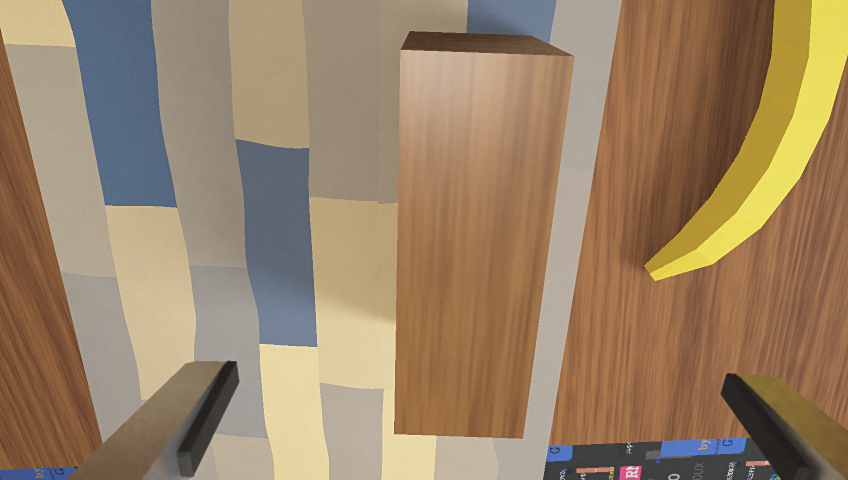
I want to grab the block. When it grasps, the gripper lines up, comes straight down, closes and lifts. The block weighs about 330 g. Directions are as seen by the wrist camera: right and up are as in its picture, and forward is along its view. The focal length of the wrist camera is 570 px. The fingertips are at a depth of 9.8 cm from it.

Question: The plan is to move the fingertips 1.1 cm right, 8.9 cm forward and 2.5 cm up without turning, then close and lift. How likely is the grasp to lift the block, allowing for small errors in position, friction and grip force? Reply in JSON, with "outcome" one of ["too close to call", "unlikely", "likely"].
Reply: {"outcome": "too close to call"}

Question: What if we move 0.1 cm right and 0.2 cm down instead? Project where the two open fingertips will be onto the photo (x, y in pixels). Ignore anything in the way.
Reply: [244, 384] and [727, 396]
